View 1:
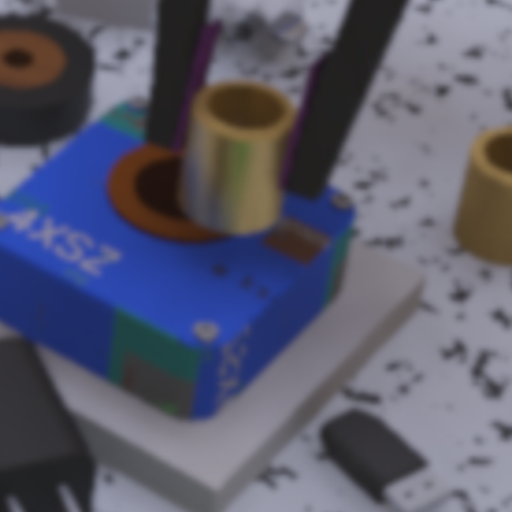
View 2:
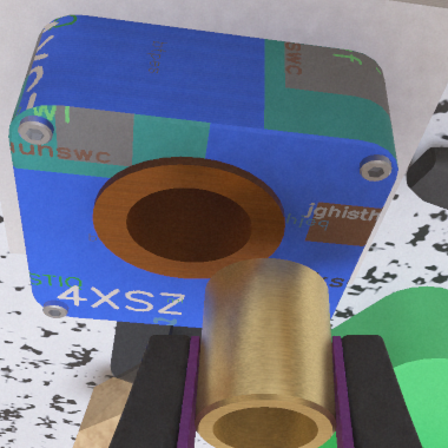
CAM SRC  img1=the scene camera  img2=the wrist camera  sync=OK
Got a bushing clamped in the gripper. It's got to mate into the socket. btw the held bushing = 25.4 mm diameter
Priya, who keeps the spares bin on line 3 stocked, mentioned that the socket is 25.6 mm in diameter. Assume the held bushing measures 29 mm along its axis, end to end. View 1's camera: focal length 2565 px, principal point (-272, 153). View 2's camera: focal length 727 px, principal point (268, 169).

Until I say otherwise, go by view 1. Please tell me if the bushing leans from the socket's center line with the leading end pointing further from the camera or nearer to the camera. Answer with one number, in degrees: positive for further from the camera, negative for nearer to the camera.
-3

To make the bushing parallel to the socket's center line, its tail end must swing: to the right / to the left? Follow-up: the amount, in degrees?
left, 1°

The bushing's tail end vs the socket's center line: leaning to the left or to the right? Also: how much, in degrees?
right, 1°

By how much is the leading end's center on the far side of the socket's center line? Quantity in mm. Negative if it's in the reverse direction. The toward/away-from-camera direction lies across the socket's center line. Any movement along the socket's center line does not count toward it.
-14.3

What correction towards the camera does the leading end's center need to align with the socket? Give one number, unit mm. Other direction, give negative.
-14.3
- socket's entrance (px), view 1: (183, 188)
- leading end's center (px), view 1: (230, 201)
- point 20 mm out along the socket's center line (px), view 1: (191, 127)
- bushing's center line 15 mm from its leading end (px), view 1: (238, 152)
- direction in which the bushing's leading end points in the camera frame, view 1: [-0.01, 0.80, 0.60]
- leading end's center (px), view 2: (266, 295)
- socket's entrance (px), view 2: (189, 227)
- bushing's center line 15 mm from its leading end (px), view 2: (266, 361)
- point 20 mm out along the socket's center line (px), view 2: (181, 314)
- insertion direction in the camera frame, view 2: [0.00, -0.76, 0.65]
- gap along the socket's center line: 9.9 mm
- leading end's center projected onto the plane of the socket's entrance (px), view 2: (266, 254)
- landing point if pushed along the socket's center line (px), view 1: (225, 231)

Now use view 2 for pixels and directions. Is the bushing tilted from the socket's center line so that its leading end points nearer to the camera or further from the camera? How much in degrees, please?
further, 3°

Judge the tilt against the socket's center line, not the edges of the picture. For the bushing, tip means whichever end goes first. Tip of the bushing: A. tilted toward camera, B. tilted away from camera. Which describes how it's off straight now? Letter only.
B
